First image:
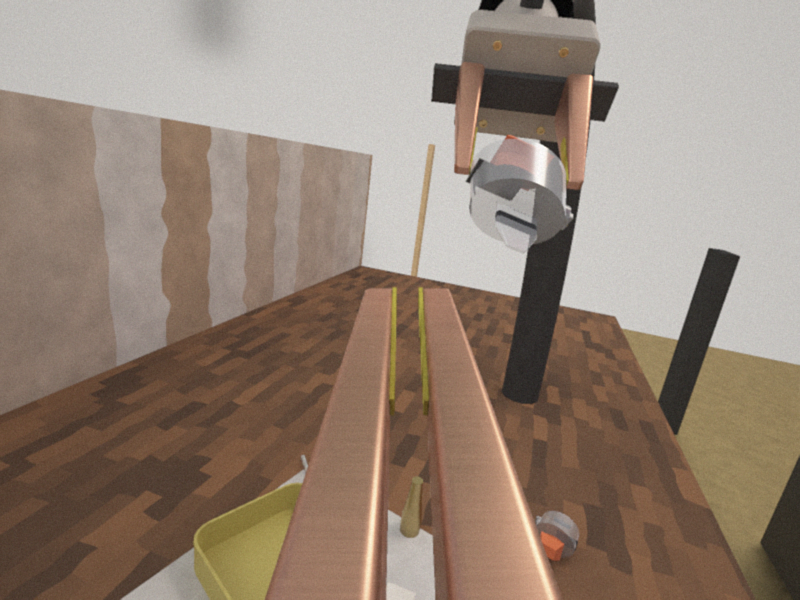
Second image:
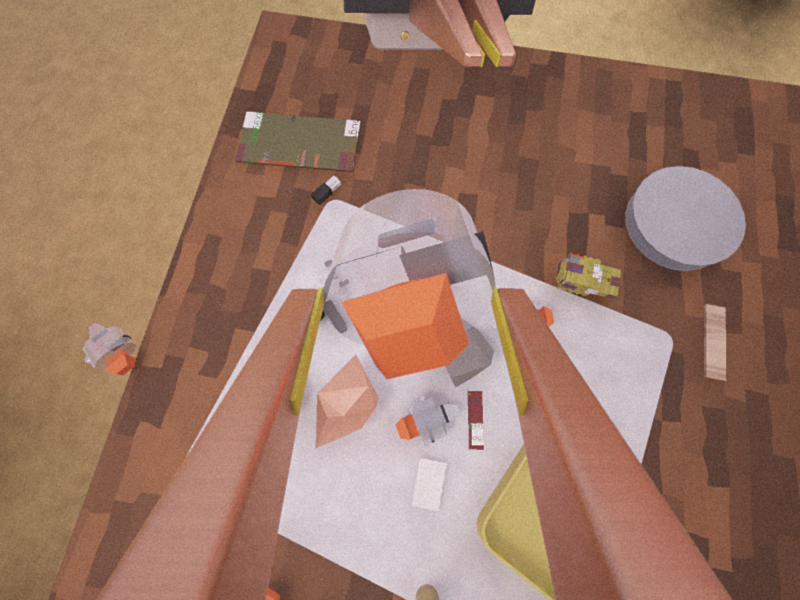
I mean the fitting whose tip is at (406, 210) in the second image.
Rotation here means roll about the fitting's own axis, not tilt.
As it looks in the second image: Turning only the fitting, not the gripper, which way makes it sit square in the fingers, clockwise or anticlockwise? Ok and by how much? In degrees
19 degrees clockwise
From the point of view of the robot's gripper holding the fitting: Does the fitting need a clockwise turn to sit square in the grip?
Yes
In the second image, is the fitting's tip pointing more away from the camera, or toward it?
Away
